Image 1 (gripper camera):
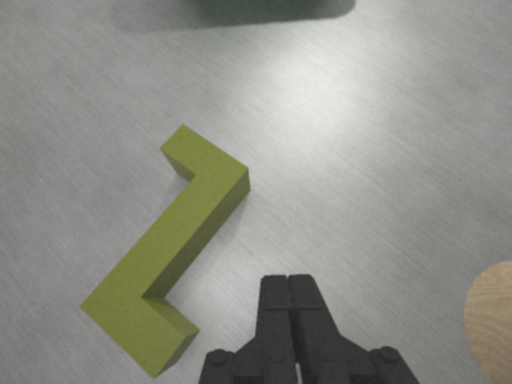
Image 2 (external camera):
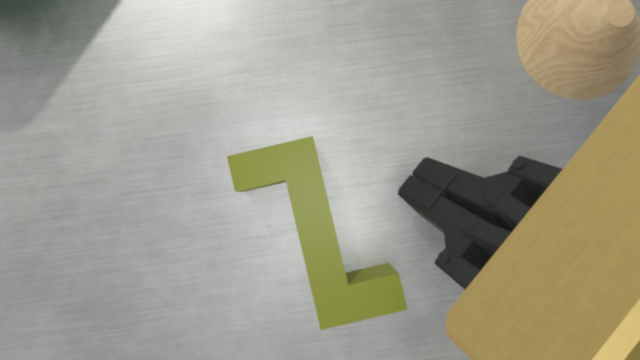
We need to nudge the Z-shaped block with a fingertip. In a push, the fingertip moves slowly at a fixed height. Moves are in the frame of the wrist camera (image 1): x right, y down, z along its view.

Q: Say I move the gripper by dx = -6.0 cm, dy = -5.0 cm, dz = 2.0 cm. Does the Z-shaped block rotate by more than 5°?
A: Yes

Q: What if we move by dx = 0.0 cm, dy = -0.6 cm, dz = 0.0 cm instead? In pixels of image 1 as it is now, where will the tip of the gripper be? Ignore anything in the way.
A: [287, 284]

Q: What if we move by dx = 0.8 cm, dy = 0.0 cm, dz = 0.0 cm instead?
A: [305, 299]

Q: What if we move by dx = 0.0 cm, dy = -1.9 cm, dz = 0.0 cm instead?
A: [287, 254]

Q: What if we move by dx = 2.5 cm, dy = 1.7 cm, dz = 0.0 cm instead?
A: [349, 341]
